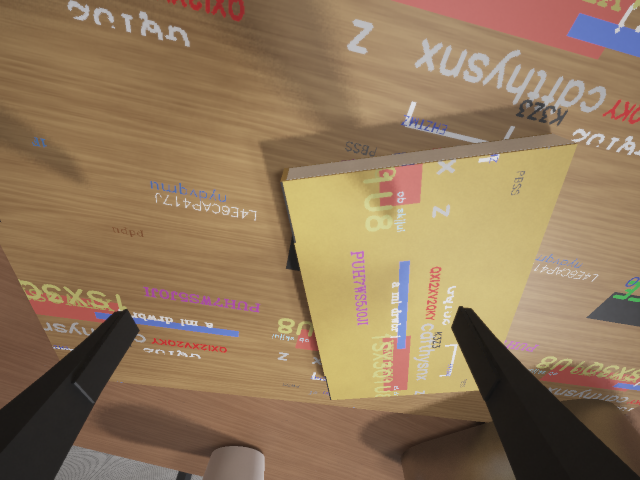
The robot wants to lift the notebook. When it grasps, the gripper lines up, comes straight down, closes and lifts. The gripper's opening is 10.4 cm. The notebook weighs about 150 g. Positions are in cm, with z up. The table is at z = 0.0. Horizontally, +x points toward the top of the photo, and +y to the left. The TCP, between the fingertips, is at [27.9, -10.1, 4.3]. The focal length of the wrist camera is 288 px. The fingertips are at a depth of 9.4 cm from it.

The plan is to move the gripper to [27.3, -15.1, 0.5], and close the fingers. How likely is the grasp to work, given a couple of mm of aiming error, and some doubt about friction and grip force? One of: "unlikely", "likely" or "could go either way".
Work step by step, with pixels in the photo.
Open fingertips: [297, 260] and [531, 257]
Their height above the table: 0.5 cm
Way in: clear.
The fingers overlap it by 0.8 cm from their tips.
Width at the pads: 9.7 cm
Once gripped, the pads press on it about 5° from head-on.
Weight: about 150 g
Center of mass: [409, 304], 2.7 cm horizontally from the middle of where it's gripped
The pads can hold that.
Answer: likely
